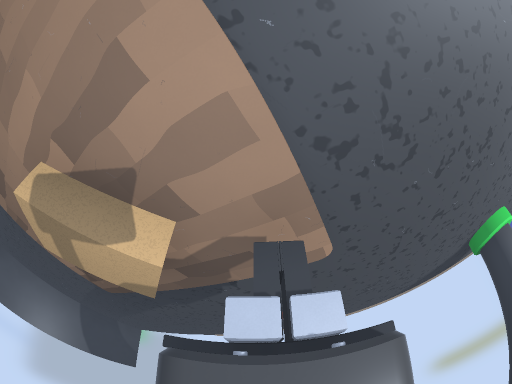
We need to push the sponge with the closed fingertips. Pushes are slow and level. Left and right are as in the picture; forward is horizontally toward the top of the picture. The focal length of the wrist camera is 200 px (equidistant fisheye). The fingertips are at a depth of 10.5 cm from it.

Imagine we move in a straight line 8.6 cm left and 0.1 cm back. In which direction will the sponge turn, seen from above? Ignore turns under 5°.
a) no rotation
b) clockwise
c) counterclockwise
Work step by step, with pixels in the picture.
The push goes from [277, 249] to [135, 244].
In the picture, it goes mostly left.
The center of mass is at [93, 238].
The push's line passes through the center of mass.
Pushing left, through the center of mass, slides it with almost no turn.
Answer: a

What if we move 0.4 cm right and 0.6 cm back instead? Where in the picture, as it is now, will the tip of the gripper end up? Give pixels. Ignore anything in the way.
[284, 254]
